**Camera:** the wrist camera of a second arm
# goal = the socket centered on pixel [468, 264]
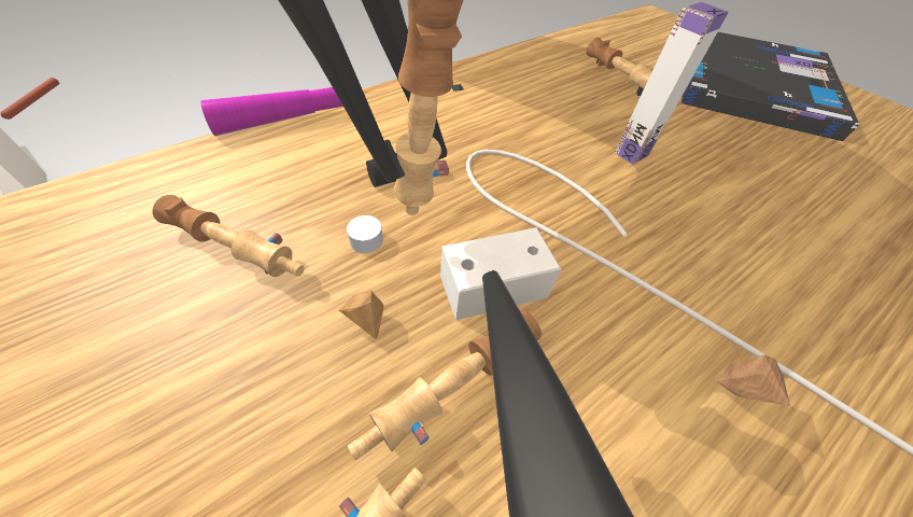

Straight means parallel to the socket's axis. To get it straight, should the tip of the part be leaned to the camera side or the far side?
Lean it 6° to the camera side.
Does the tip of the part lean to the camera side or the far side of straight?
It leans to the far side, by 6°.
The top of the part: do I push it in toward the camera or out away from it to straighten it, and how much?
Out away from the camera, 6 degrees
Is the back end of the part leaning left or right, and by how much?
Right, 6°
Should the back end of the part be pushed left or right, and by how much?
Left, 6°
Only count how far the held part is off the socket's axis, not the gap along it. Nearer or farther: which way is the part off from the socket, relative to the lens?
Farther
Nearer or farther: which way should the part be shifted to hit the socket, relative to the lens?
Nearer
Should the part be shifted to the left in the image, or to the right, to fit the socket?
It should be shifted to the right.
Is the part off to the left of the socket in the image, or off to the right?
It's off to the left.
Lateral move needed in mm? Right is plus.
27 mm
